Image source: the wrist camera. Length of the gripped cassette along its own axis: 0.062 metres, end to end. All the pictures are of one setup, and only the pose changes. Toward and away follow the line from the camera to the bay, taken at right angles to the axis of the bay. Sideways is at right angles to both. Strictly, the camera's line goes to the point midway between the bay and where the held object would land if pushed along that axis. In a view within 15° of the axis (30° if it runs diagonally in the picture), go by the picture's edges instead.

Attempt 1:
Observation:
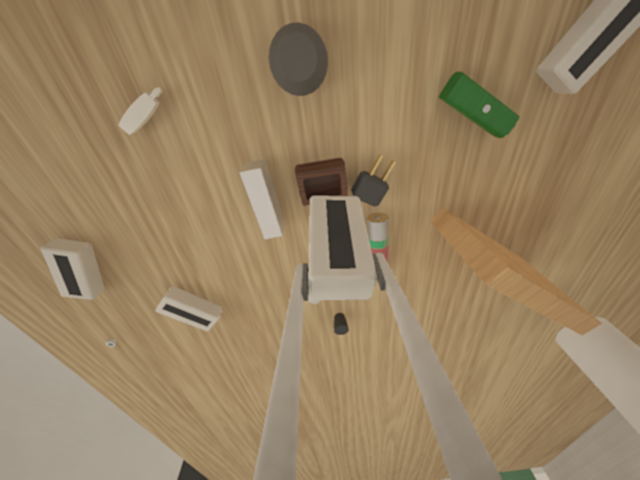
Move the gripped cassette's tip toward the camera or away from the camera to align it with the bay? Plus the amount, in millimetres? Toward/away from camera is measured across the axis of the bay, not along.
5.9 mm away
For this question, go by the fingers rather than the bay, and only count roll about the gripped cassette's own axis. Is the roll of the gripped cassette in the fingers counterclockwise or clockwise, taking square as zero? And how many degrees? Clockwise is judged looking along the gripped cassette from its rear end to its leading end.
10° clockwise
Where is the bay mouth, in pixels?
(322,187)
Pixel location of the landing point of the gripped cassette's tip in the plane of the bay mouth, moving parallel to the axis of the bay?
(327,179)
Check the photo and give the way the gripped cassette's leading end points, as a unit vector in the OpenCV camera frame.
[-0.04, -0.71, 0.70]

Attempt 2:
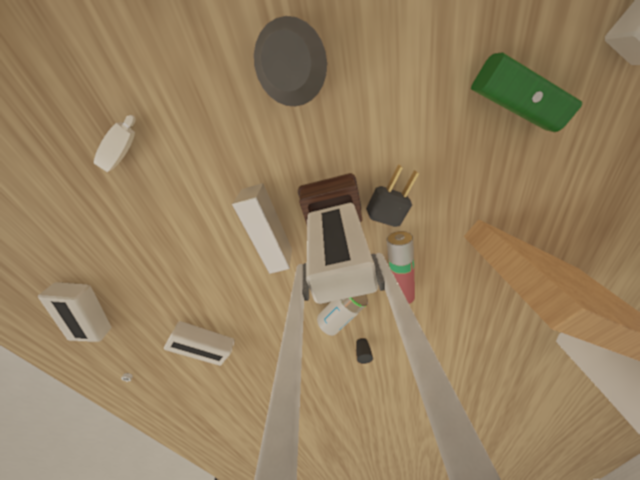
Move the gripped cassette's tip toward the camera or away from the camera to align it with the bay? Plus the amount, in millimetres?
0.1 mm away
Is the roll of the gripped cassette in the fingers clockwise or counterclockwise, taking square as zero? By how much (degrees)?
6° counterclockwise
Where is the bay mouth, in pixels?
(331,211)
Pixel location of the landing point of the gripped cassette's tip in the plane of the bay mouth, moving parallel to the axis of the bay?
(331,211)
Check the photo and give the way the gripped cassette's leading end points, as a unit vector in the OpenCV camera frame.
[-0.05, -0.56, 0.83]

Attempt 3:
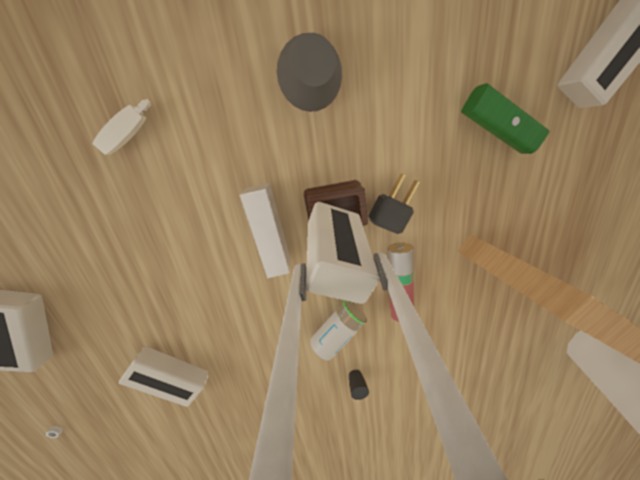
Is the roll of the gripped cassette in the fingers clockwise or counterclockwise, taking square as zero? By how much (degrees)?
28° clockwise
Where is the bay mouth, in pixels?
(338,211)
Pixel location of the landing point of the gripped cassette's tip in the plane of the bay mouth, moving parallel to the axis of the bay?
(331,214)
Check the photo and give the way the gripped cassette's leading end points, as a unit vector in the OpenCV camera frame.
[-0.04, -0.56, 0.83]

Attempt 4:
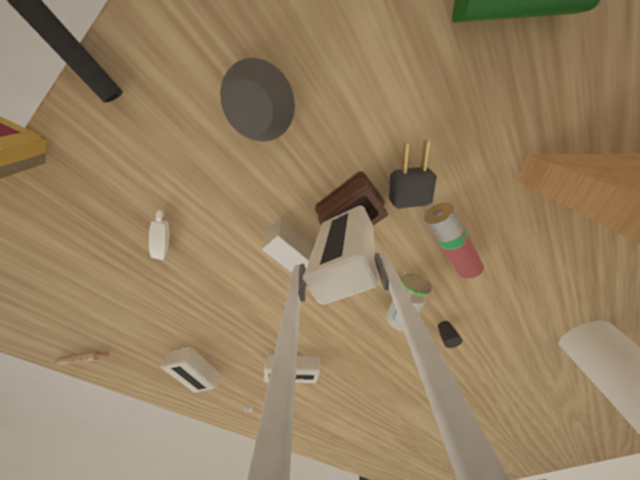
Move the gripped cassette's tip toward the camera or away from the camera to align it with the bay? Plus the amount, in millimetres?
1.7 mm toward
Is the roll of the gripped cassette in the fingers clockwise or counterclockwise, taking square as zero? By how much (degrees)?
21° counterclockwise
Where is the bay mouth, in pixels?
(353,218)
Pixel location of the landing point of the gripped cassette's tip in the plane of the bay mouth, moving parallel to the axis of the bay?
(346,222)
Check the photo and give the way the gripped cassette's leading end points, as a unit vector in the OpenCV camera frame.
[0.13, -0.48, 0.87]

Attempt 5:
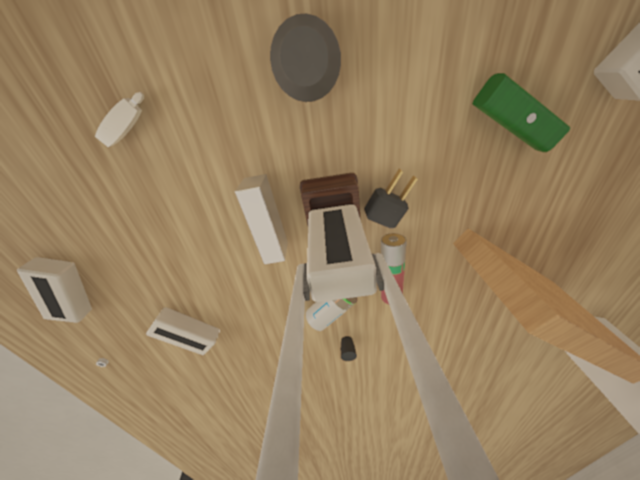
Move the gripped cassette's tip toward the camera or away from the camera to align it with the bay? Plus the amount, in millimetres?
0.0 mm
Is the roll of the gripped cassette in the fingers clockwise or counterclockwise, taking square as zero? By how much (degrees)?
0°
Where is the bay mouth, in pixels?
(331,207)
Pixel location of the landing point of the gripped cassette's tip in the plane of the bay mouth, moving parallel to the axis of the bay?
(331,207)
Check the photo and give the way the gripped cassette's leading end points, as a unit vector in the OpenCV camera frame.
[-0.04, -0.56, 0.83]

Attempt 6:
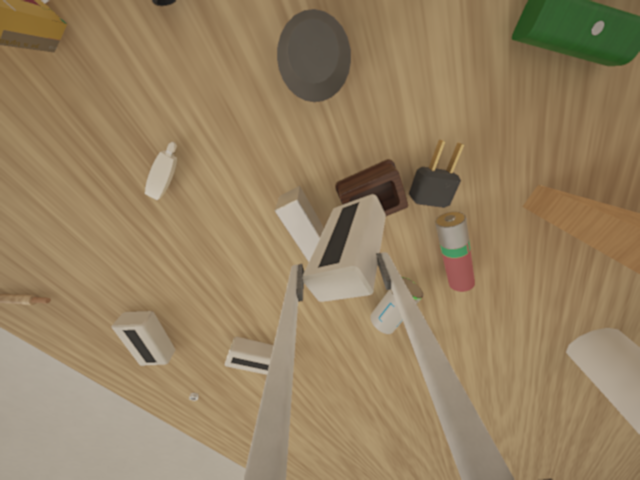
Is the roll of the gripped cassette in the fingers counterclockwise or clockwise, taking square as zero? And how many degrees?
23° counterclockwise
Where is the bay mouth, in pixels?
(374,201)
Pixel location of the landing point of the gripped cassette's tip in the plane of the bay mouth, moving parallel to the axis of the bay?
(356,206)
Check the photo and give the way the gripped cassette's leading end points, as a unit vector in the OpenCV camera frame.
[0.27, -0.64, 0.72]

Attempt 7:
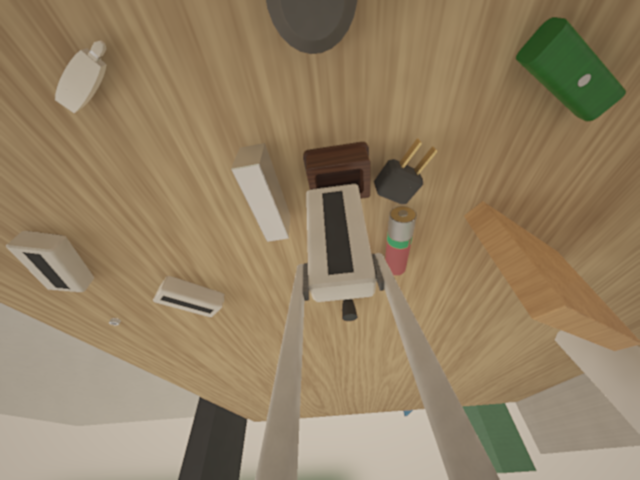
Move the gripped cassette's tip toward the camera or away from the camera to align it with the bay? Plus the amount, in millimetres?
1.0 mm away
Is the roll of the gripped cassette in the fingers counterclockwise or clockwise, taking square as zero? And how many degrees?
0°
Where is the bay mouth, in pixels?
(339,184)
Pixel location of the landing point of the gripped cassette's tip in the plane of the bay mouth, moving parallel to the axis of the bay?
(331,184)
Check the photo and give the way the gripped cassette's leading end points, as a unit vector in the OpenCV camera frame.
[-0.06, -0.82, 0.57]

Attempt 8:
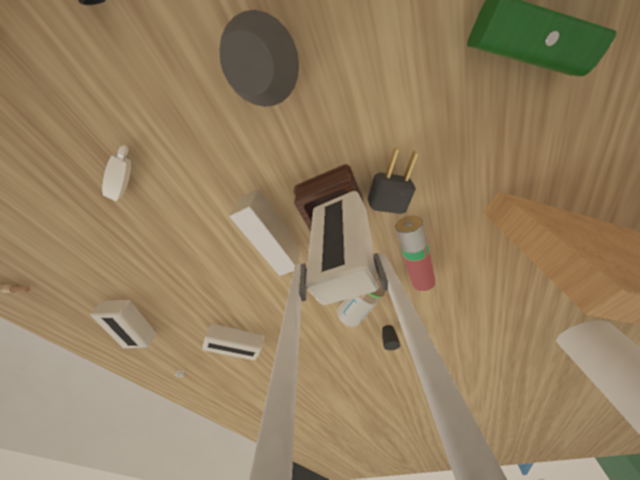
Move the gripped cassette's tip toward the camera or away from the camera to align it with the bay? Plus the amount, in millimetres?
2.8 mm away
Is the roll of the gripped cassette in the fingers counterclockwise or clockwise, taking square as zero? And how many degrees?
20° counterclockwise
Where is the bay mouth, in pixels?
(329,208)
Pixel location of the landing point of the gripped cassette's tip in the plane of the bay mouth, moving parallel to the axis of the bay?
(339,203)
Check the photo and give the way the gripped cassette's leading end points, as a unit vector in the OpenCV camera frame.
[0.03, -0.68, 0.73]
